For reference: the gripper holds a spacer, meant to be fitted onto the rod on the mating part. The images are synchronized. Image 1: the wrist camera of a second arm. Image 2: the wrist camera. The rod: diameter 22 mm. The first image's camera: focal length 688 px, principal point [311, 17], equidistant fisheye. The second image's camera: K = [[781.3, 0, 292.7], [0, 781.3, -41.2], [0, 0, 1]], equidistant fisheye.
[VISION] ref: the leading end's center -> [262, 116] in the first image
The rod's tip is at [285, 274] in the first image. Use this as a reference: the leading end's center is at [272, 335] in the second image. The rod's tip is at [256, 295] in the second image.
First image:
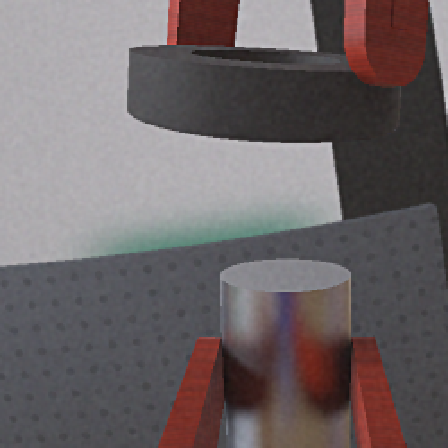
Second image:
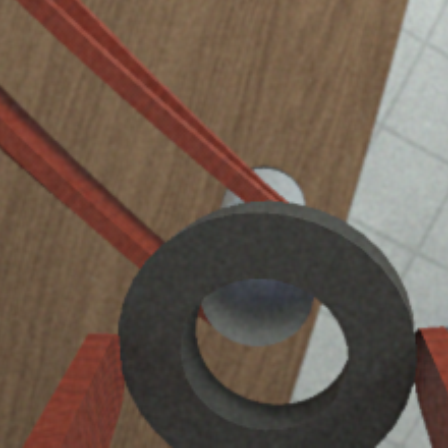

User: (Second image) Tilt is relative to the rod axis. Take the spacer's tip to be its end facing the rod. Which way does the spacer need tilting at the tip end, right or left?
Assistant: Left
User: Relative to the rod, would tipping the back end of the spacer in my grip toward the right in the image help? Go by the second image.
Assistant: Yes
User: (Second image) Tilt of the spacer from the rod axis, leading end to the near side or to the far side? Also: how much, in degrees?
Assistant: 1° to the far side
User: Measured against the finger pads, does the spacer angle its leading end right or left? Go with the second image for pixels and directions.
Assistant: right
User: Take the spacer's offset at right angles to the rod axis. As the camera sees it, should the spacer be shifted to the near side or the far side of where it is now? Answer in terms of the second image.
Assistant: the far side
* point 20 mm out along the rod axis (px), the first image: [284, 157]
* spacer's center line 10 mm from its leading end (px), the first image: [266, 56]
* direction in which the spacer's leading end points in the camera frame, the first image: [-0.06, 1.00, 0.01]
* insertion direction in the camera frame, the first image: [0.01, 0.99, -0.11]
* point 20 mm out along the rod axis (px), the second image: [254, 331]
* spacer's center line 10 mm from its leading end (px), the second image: [262, 357]
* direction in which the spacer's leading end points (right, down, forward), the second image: [0.12, 0.13, 0.98]
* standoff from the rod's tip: 27 mm
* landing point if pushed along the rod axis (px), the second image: [273, 285]
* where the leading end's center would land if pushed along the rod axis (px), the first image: [264, 272]
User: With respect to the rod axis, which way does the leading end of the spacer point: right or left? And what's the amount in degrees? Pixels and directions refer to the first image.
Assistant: 4° left
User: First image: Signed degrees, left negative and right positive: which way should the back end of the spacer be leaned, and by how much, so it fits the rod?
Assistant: -4°
